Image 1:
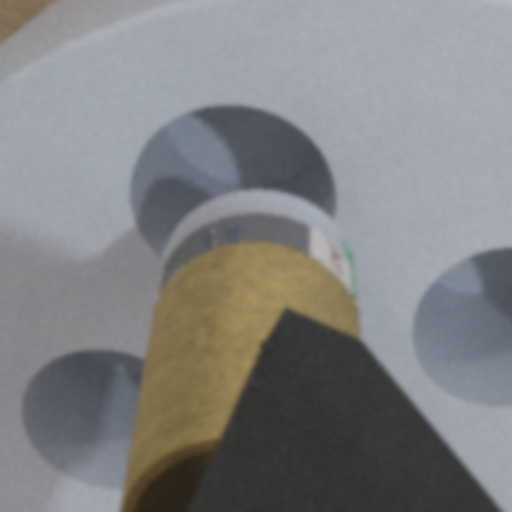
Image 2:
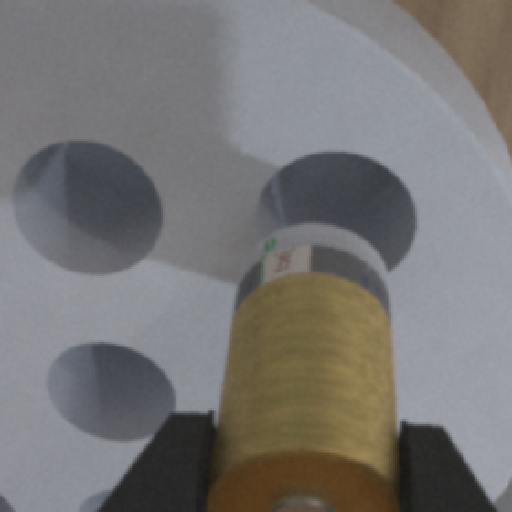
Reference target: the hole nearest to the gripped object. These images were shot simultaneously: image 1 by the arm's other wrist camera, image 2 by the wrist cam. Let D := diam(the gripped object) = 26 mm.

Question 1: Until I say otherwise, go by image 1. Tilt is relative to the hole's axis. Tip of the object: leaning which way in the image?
Left

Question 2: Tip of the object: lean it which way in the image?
Right

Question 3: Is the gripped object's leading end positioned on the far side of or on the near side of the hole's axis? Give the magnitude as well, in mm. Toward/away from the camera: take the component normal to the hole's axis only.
Far side, 4.9 mm
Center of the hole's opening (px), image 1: [232, 199]
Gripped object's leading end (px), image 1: [258, 274]
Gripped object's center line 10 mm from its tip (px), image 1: [256, 315]
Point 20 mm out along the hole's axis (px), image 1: [219, 275]
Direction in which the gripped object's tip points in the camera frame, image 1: [0.01, -0.57, 0.82]
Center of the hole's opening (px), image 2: [335, 223]
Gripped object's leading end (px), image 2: [313, 284]
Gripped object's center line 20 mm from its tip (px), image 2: [310, 362]
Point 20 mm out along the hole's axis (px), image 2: [331, 287]
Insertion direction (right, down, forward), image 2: [0.02, -0.71, 0.70]
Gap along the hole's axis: 10.6 mm
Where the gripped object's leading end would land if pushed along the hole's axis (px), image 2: [316, 251]
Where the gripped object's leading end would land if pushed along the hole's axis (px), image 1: [263, 235]
